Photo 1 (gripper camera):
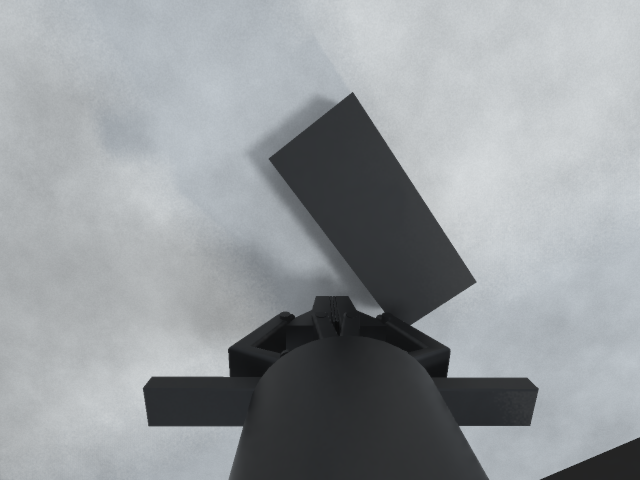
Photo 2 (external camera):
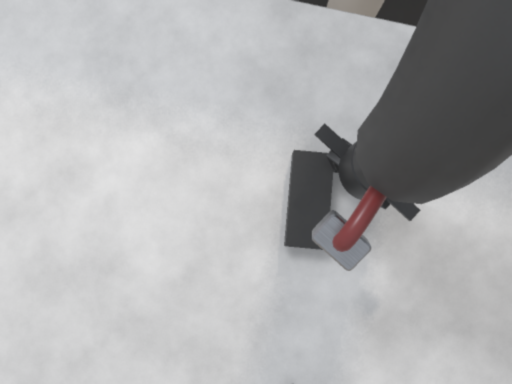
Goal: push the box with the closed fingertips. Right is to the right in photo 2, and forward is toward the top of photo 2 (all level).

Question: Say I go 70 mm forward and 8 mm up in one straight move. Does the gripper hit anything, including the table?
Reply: No
